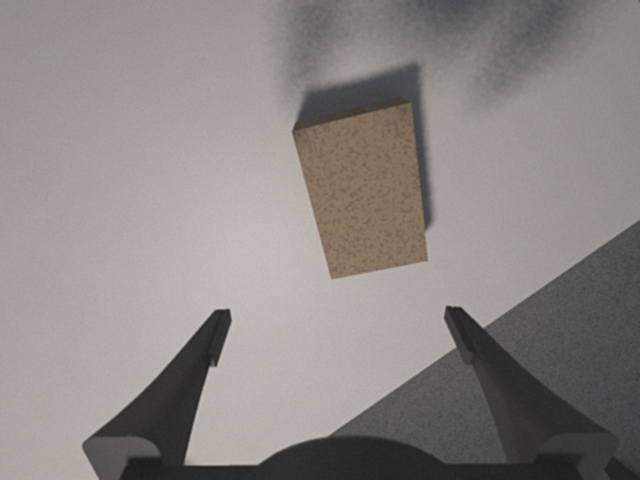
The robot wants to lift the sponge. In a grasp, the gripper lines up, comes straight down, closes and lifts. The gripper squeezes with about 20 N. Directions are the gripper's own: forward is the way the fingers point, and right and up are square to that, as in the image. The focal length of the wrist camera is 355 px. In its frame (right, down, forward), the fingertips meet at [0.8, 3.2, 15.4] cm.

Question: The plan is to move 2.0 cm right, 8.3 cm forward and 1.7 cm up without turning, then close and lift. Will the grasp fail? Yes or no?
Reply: Yes
